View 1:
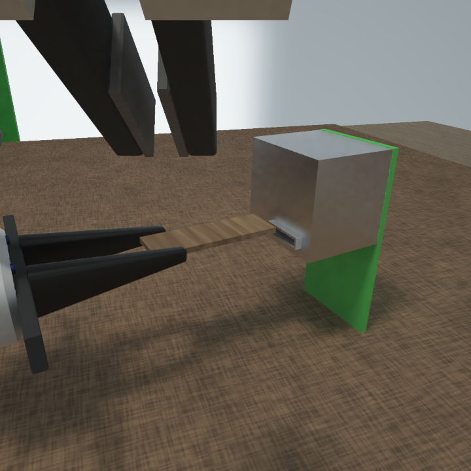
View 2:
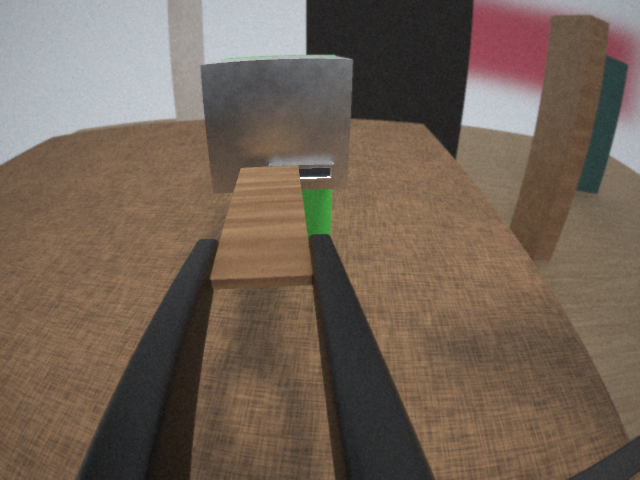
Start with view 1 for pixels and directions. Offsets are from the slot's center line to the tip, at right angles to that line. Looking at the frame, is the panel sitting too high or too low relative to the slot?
Too high
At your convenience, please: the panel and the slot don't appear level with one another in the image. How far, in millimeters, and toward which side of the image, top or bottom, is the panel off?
Toward the top, 9.9 mm
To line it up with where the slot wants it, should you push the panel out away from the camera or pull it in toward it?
Pull in
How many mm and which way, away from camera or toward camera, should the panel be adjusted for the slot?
11.2 mm toward the camera.
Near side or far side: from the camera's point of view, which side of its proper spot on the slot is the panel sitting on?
Far side
